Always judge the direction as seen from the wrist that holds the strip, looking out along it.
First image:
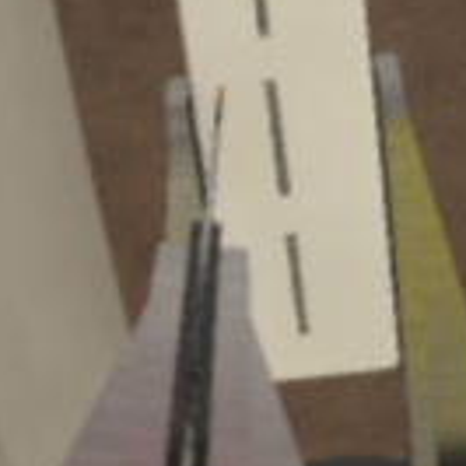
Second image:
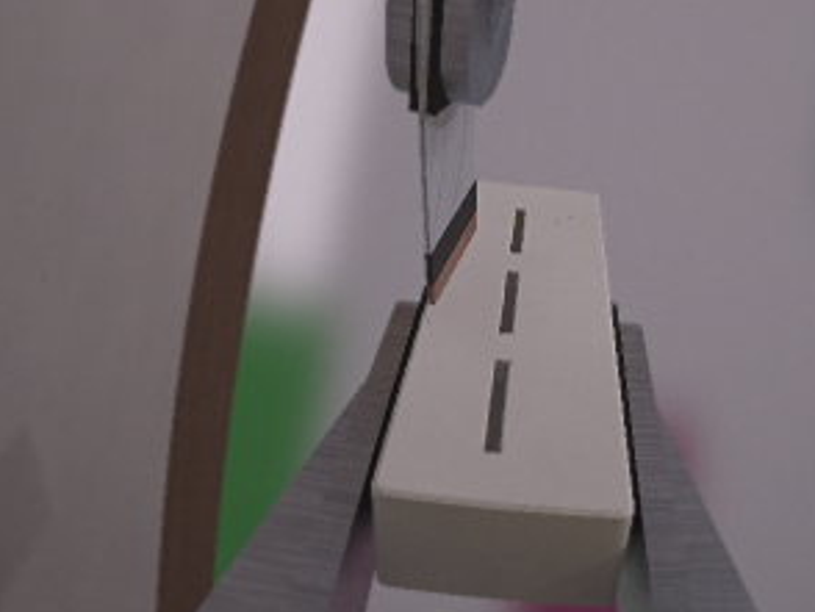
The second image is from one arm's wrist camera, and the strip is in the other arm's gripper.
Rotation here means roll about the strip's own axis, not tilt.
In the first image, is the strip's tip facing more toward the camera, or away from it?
Away
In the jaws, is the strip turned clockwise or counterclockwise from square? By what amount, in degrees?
0°
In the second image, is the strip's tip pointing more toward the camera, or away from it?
Away
